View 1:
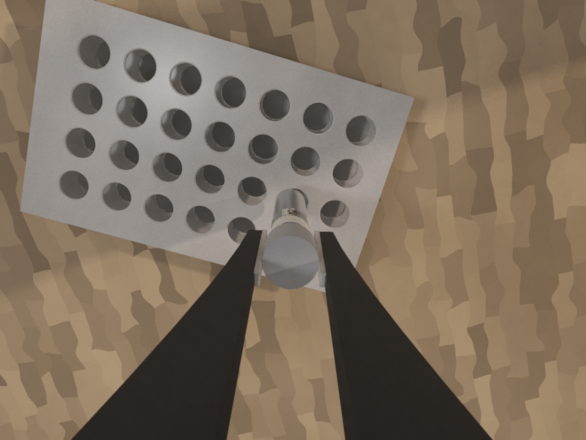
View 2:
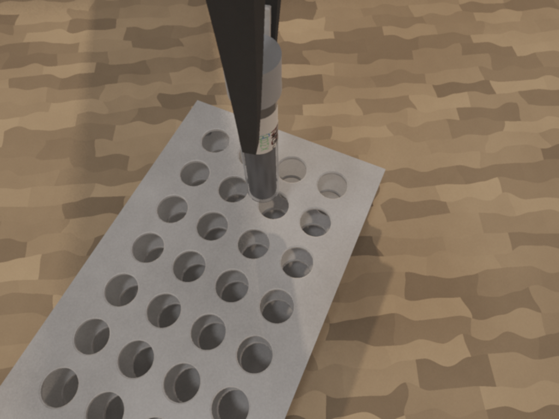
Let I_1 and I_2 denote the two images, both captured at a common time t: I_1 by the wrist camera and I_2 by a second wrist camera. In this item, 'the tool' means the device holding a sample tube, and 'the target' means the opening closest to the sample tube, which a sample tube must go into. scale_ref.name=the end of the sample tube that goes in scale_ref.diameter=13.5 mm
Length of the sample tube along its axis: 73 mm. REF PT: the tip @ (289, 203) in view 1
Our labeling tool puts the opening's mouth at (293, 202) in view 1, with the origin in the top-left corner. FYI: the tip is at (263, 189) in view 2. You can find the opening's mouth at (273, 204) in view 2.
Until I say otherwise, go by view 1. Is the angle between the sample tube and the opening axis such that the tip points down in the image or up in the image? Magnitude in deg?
down, 0.1 degrees
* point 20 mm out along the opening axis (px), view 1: (293, 213)
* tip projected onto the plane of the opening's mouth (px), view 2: (264, 206)
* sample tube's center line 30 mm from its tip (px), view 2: (259, 147)
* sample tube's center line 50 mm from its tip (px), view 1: (290, 238)
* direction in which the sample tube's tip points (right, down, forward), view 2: [0.01, 0.45, 0.89]
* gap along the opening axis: 16.3 mm
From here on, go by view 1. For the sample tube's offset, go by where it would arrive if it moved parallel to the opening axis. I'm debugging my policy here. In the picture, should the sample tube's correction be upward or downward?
Downward
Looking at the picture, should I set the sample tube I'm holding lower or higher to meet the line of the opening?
lower
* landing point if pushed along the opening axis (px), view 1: (289, 195)
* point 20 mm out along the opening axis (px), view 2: (272, 182)
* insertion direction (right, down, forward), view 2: [0.01, 0.44, 0.90]
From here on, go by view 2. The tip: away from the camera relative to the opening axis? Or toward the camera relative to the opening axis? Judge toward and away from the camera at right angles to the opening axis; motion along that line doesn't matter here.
toward
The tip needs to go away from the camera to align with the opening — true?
yes
